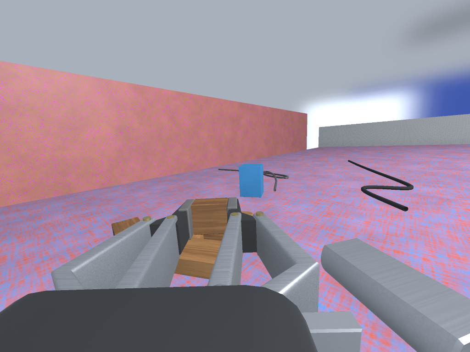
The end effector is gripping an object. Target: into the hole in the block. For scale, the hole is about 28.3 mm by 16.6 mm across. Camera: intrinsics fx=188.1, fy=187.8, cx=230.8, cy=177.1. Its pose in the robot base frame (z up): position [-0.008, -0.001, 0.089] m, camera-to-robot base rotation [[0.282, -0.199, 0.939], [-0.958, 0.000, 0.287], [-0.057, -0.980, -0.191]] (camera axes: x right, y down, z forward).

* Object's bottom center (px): (212, 229)
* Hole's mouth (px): (213, 233)
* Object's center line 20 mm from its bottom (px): (210, 206)
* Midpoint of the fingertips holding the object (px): (212, 211)
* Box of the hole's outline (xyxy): [194, 227, 232, 239]
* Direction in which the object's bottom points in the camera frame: [0.06, 0.98, 0.19]
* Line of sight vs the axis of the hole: 63 deg
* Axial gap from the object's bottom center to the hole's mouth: 5.7 mm
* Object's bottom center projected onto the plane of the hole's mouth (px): (213, 236)
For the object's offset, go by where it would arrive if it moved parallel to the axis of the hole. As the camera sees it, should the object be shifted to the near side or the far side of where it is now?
the far side
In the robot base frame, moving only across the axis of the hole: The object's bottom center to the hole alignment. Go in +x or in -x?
+x
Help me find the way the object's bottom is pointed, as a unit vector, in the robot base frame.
[0.00, 0.00, -1.00]
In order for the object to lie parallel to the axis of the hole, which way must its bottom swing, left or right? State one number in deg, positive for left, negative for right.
0
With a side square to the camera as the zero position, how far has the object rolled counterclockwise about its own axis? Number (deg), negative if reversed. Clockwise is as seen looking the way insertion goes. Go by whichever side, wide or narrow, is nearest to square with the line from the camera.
-9
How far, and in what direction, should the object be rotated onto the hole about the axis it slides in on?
15 degrees clockwise
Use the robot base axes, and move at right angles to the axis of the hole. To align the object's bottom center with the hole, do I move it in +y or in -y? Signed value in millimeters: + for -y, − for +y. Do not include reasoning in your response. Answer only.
-1.3
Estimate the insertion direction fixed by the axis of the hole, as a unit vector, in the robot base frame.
[0.00, 0.00, -1.00]
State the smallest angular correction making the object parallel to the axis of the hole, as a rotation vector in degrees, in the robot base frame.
[0, 0, 0]
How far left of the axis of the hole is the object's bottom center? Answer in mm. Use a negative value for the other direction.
0.9
